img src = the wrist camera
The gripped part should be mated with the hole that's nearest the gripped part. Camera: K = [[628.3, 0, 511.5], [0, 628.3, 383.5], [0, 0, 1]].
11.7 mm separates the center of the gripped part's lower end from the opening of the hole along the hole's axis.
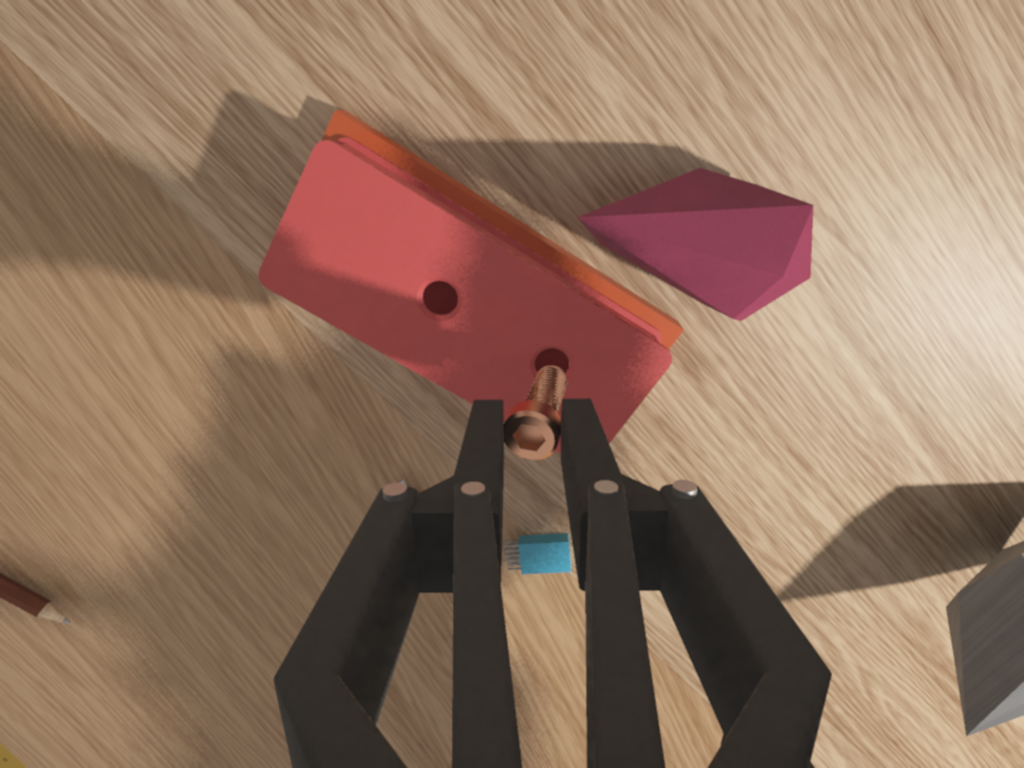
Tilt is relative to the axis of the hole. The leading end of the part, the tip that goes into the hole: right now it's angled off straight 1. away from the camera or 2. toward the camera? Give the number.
2

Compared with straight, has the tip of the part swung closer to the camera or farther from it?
closer

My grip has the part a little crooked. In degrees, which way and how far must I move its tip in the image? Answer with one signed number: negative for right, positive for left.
11°
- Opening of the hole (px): (551, 365)
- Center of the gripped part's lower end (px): (552, 379)
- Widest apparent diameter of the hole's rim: 35 px
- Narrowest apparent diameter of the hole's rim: 32 px
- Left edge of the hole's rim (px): (534, 366)
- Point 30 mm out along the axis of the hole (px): (553, 405)
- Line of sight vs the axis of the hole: 22 degrees
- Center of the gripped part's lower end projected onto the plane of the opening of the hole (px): (551, 364)
